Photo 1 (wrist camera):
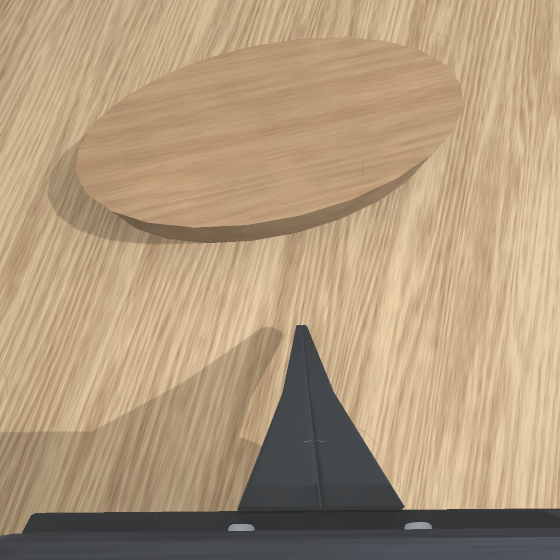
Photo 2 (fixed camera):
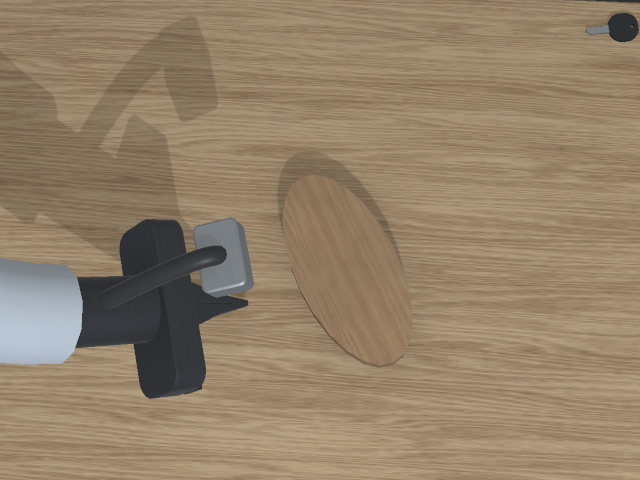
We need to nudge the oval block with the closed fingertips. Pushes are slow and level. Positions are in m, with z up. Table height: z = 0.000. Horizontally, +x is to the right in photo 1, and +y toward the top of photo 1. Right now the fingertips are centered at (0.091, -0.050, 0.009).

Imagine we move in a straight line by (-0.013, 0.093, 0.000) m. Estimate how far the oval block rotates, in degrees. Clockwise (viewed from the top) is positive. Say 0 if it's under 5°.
0

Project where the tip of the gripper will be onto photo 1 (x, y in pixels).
(272, 131)

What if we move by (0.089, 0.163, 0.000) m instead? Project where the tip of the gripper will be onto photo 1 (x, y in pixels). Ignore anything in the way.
(466, 13)

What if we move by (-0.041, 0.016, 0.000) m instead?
(205, 290)

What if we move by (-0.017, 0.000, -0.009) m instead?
(262, 328)
